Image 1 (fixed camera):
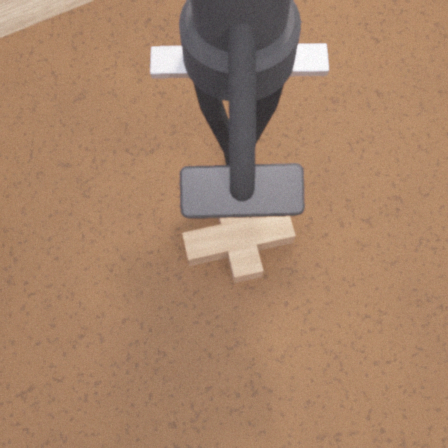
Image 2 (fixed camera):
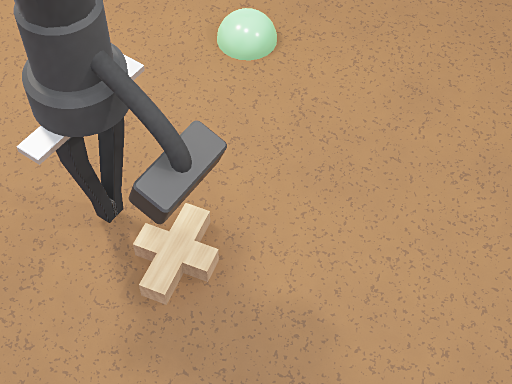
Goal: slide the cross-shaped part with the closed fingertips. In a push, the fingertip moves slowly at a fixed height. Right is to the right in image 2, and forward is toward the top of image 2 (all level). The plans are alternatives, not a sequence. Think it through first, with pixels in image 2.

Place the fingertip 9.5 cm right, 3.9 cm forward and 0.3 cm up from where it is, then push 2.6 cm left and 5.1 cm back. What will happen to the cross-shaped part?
Center of mass: (176, 252)
Path: (228, 173) to (194, 223)
The line of the push goes through the center of mass.
That leaves almost no lever to turn it.
Answer: It slides along with almost no turn.

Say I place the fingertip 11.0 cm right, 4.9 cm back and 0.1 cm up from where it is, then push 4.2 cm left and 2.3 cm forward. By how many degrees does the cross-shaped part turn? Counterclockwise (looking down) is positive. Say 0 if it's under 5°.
Center of mass: (176, 252)
Path: (244, 264) to (192, 239)
Looking along the push, its line passes 1.6 cm right of the center of mass.
Pushing on the right turns it counterclockwise.
Answer: 20

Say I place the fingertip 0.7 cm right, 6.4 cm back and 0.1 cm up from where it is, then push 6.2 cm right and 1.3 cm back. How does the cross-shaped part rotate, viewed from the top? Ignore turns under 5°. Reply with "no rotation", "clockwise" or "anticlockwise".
Center of mass: (176, 252)
Path: (108, 280) to (189, 297)
Looking along the push, its line passes 3.6 cm right of the center of mass.
Pushing on the right turns it counterclockwise.
Answer: anticlockwise

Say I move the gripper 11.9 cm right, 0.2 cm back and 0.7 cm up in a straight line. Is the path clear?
Path of the gripper's tip: (110, 211) to (256, 210)
Height above the table: 0.6 cm to 1.3 cm
After 5.2 cm, a finger hits the cross-shaped part at (186, 202).
Answer: No

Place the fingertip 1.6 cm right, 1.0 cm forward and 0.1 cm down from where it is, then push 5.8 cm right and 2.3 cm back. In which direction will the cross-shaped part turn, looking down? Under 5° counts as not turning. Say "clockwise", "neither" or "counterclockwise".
Center of mass: (176, 252)
Path: (131, 202) to (200, 227)
Looking along the push, its line passes 3.0 cm left of the center of mass.
Pushing on the left turns it clockwise.
Answer: clockwise

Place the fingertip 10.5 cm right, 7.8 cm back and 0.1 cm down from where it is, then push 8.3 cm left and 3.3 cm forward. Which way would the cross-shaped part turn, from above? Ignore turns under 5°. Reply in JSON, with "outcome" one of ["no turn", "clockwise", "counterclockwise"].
Center of mass: (176, 252)
Path: (238, 300) to (132, 260)
Looking along the push, its line passes 1.9 cm left of the center of mass.
Pushing on the left turns it clockwise.
Answer: {"outcome": "clockwise"}
